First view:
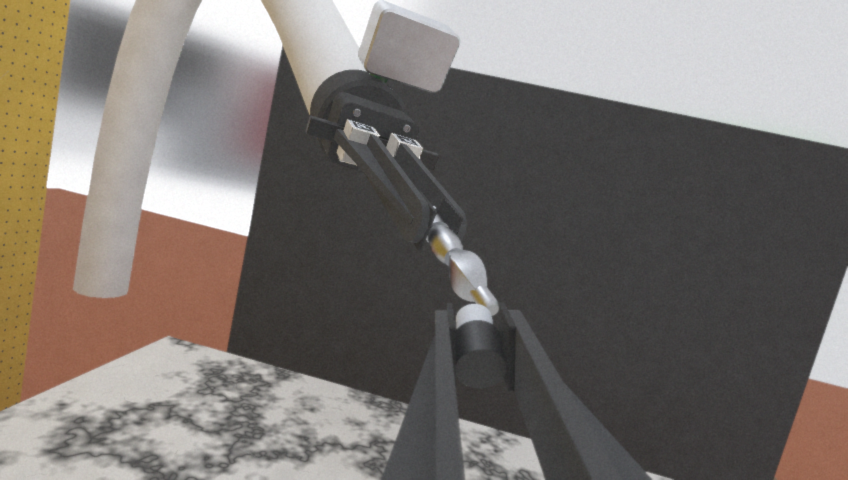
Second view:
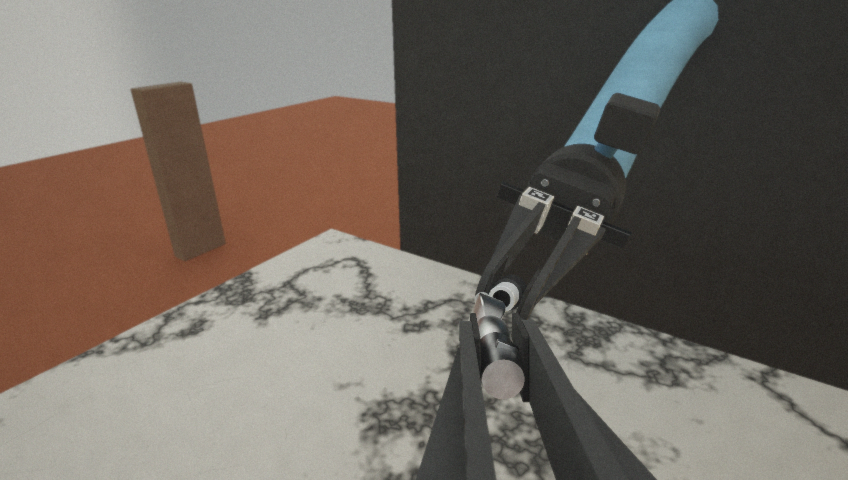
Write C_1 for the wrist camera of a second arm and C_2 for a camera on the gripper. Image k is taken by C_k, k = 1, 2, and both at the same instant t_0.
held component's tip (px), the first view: [492, 310]
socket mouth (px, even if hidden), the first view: [473, 317]
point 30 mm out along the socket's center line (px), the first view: [467, 269]
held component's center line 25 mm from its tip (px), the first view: [464, 271]
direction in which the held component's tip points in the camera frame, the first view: [0.31, 0.48, -0.82]
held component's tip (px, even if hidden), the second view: [481, 298]
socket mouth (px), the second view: [501, 299]
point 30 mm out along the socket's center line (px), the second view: [484, 314]
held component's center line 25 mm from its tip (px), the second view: [486, 317]
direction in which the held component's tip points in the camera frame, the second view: [0.04, -0.16, 0.99]
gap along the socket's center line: 6.3 mm
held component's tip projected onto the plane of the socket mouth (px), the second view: [485, 295]
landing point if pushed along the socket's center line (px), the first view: [494, 321]
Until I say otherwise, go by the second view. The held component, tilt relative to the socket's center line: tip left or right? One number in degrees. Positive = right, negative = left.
-18
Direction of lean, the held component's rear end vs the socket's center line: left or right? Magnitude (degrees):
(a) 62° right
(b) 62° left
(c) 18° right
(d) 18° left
c
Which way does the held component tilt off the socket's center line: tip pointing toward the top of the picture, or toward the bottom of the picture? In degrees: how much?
up, 5°
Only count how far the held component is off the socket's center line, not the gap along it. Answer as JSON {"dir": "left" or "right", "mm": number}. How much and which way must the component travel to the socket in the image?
{"dir": "right", "mm": 7.0}
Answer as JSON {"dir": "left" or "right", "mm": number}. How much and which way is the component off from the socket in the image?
{"dir": "left", "mm": 7.0}
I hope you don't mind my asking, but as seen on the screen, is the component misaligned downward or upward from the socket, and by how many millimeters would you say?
Upward, 1.0 mm
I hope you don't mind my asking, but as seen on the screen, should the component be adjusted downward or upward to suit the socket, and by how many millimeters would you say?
Downward, 1.0 mm
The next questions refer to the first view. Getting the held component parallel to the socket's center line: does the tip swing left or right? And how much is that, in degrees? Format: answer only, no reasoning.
left, 18°
